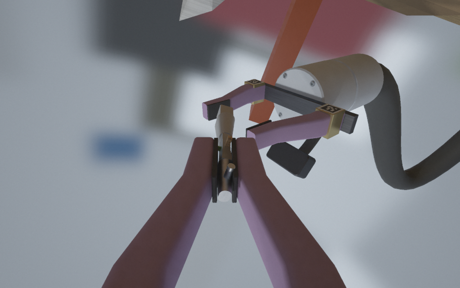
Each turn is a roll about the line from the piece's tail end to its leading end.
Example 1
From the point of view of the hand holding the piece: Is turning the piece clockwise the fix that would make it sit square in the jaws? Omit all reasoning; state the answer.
no
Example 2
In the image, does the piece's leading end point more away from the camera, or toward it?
away
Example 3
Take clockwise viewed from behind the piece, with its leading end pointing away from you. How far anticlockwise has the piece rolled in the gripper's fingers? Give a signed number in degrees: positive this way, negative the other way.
-16
